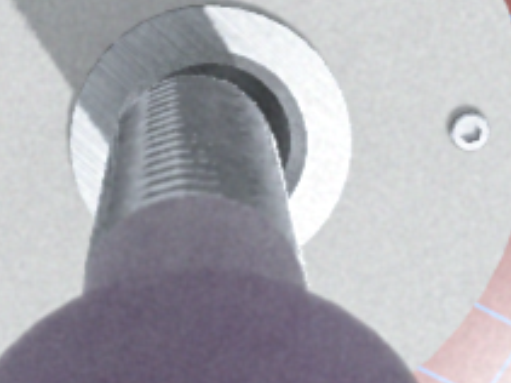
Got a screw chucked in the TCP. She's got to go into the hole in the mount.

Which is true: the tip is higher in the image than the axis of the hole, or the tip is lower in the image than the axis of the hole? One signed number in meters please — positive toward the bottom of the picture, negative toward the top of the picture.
-0.0012
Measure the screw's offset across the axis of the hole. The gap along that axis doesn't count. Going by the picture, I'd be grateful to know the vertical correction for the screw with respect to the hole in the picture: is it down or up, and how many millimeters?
Down, 1.2 mm
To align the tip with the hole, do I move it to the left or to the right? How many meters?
0.0022 m right
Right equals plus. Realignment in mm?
2.2 mm
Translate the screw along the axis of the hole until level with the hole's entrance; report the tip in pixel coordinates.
[193, 137]
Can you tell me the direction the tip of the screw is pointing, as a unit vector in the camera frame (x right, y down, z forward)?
[-0.01, -0.33, 0.94]
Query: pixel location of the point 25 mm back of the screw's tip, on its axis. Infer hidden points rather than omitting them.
[194, 219]
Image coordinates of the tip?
[192, 152]
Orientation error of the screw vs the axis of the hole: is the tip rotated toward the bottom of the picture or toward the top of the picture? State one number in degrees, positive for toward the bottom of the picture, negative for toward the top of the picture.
-1
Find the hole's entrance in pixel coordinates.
[210, 146]
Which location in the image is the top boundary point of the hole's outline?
[210, 66]
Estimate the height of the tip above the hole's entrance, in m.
0.0070
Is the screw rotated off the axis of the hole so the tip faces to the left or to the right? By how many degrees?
1° left
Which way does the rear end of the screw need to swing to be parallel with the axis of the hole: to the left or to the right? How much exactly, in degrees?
1° left
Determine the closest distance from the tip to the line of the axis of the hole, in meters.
0.0025
